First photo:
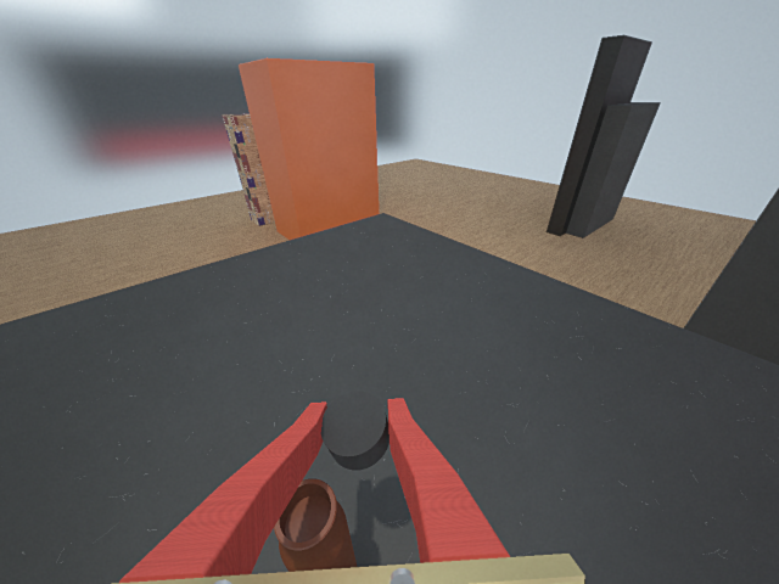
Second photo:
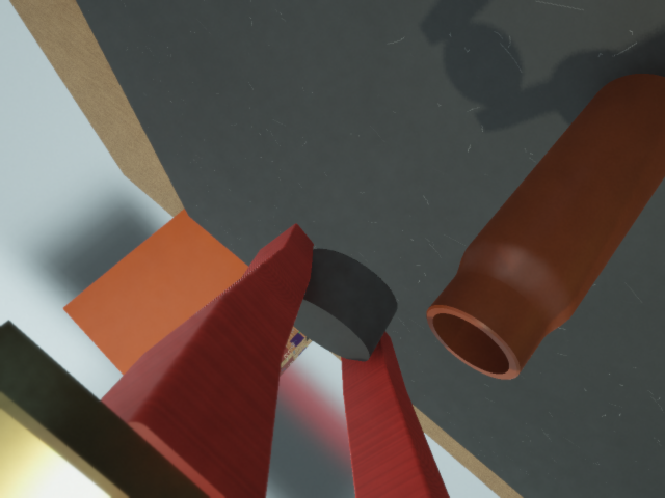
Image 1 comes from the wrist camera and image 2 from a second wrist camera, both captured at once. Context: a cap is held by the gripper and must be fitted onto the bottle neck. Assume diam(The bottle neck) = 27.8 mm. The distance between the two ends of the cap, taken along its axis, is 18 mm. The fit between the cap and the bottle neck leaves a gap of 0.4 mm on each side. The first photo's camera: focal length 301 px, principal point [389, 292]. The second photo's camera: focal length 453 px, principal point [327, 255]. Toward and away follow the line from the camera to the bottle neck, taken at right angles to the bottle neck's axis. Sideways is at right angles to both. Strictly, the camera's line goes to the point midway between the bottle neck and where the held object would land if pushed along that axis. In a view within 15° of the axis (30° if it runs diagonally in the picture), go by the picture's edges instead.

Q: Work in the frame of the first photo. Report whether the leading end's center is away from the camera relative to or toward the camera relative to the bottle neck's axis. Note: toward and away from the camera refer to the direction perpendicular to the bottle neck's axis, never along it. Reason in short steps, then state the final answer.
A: The first photo: leading end at [359, 436], bottle neck at [305, 510]
The second photo: leading end at [350, 283], bottle neck at [468, 343]
Let g be the gap along the axis, d the offset away from the first photo's camera, and s the offset to the right in the first photo
s ≈ 32.5 mm
In the first photo it looks 14.8 mm out along the axis: 0.41 g + 0.89 d - 0.21 s = 14.8
In the second photo it looks 6.8 mm out along the axis: 0.92 g + 0.37 d - 0.14 s = 6.8
Solving: g = 3.1 mm, d = 22.8 mm
So: Away
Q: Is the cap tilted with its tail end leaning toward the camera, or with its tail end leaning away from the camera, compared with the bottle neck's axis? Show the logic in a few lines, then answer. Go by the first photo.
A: Leading end at [359, 436]
10 mm back along its center line: [356, 428]
If it were straight, that would be at [358, 425]
The difference has a component of 1.4 px toward the camera
At about 1.75 px/mm, that's 1.4 / 1.75 = 0.8 mm
Its tail end leans asin(0.8 / 10) = 5° that way, so its leading end points away from the camera
So: Toward
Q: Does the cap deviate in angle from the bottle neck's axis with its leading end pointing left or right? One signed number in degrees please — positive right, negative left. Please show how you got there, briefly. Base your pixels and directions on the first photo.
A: Leading end at [359, 436]
10 mm back along its center line: [356, 428]
If it were straight, that would be at [358, 425]
The difference has a component of 3.1 px left
At about 1.99 px/mm, that's 3.1 / 1.99 = 1.6 mm
Its tail end leans asin(1.6 / 10) = 9° that way, so its leading end points right
So: 9
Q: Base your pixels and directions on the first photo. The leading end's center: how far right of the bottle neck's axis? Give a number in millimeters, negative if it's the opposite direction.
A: 32.5
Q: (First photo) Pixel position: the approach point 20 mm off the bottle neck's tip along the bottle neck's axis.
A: [297, 489]
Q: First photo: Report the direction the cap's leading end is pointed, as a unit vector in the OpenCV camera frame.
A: [0.13, 0.75, 0.65]
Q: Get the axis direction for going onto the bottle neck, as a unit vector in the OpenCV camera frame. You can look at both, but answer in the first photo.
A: [0.02, 0.83, 0.55]
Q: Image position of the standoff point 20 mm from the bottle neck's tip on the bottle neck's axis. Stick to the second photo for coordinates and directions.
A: [424, 402]
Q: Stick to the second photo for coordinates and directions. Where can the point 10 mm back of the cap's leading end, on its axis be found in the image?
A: [333, 309]
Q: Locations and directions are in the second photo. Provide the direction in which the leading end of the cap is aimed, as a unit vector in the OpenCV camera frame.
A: [0.52, -0.74, 0.42]
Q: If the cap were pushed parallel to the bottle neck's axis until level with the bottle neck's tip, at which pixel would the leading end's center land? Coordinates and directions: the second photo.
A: [356, 277]
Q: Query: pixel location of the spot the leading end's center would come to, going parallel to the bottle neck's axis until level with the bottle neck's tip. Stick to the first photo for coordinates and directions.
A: [360, 439]
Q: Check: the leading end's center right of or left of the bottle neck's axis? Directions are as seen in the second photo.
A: Left
